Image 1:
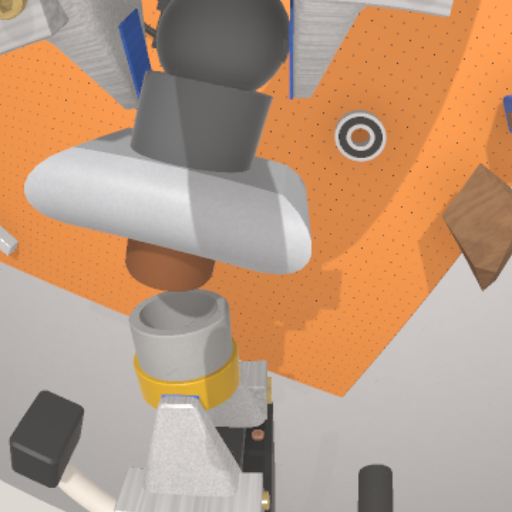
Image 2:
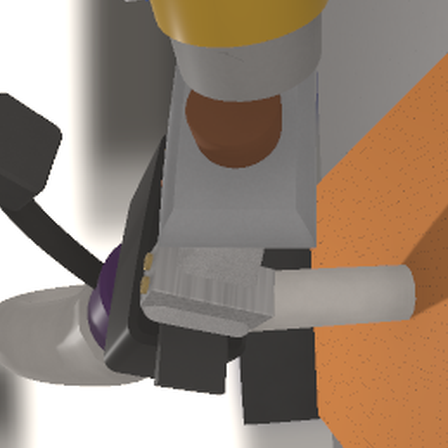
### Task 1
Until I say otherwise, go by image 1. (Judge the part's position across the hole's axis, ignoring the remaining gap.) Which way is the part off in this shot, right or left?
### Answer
It's off to the left.
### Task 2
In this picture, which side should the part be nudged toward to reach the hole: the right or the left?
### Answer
It should be nudged toward the right.
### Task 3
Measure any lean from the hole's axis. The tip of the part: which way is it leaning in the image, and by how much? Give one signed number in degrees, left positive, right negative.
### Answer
15°
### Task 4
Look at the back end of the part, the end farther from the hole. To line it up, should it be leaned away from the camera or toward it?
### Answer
Away
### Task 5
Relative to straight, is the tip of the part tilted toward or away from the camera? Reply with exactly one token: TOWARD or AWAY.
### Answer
AWAY
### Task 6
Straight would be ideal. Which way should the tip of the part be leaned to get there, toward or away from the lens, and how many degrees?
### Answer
Toward the lens, 10°
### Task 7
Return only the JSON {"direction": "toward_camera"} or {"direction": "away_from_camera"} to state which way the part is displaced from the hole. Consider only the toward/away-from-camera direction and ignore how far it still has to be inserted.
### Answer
{"direction": "toward_camera"}
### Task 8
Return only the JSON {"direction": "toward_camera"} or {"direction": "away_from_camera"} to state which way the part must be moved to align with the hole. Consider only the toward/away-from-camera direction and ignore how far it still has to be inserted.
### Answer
{"direction": "away_from_camera"}
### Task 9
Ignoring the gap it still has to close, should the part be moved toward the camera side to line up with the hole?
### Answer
No
